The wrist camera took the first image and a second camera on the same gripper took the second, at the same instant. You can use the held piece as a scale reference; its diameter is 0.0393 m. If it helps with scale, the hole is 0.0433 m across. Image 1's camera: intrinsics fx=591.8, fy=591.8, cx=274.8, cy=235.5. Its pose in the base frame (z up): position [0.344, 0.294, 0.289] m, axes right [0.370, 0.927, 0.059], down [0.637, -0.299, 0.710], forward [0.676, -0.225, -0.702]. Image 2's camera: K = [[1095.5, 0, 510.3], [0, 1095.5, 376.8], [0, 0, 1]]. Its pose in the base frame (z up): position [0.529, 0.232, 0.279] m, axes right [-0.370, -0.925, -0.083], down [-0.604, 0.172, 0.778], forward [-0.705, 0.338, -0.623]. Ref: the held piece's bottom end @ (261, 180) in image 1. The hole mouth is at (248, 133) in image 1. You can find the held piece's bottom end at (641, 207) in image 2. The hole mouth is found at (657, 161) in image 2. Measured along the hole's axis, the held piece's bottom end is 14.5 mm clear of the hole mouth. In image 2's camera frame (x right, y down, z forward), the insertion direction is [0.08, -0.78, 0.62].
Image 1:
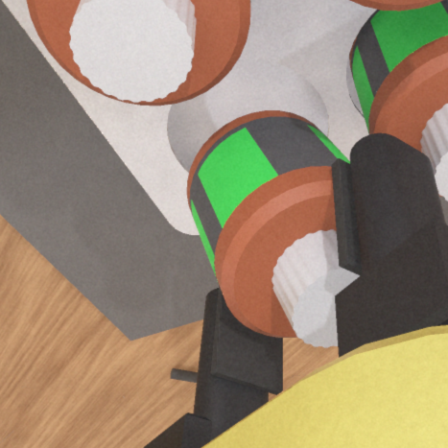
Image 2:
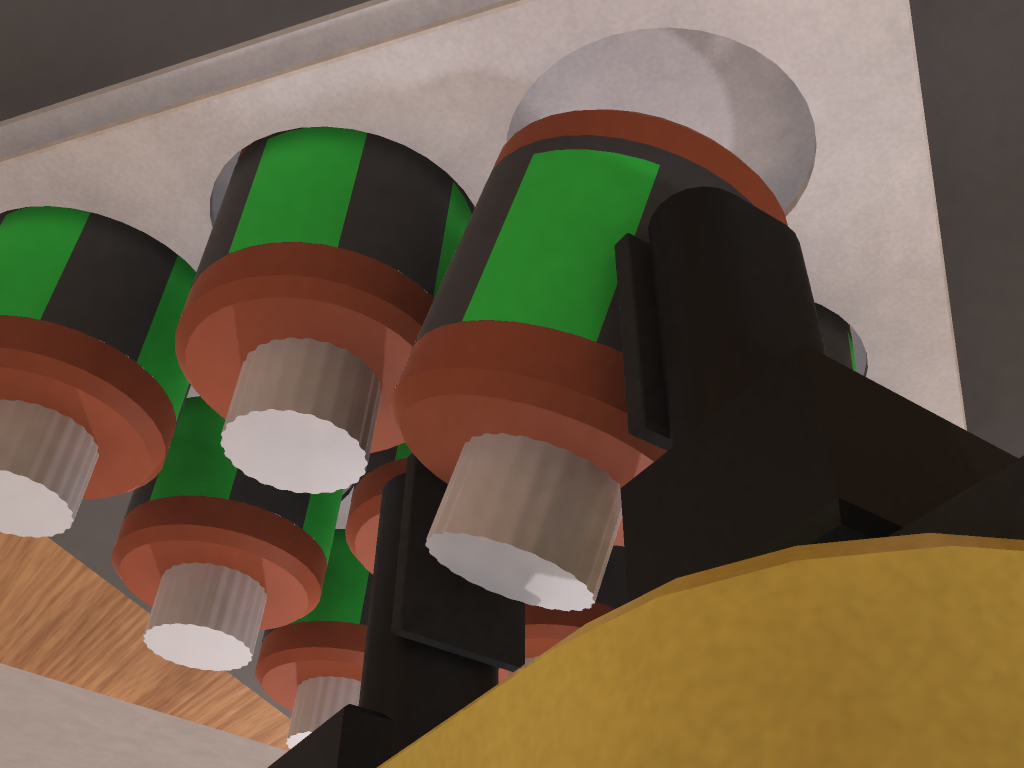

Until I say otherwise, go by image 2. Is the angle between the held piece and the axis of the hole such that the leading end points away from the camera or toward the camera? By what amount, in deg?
Toward, 9.6°
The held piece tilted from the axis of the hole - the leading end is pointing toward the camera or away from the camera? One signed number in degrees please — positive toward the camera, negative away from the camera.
9.6
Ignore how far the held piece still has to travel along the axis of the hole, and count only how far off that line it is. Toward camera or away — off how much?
5 mm toward the camera.
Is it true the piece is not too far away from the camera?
Yes
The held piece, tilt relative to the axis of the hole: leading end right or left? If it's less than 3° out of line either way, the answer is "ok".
Right
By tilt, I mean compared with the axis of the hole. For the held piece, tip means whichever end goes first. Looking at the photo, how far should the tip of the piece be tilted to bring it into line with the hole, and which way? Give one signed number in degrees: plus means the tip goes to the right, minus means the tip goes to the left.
-15.6°
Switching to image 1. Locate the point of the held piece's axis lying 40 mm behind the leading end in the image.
(318, 271)
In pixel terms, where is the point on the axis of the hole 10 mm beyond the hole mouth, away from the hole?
(249, 156)
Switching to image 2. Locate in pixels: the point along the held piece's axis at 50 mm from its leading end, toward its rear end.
(514, 557)
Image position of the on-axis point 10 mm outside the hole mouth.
(657, 210)
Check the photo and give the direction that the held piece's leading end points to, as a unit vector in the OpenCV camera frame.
[0.33, -0.84, 0.43]
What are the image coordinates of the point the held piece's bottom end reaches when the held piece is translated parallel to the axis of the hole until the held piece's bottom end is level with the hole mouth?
(642, 135)
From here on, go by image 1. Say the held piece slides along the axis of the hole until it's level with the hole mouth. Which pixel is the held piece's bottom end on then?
(258, 146)
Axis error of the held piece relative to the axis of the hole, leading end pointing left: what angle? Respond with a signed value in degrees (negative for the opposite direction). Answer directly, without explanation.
14.8
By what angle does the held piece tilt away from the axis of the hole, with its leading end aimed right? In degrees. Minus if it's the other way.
-14.8
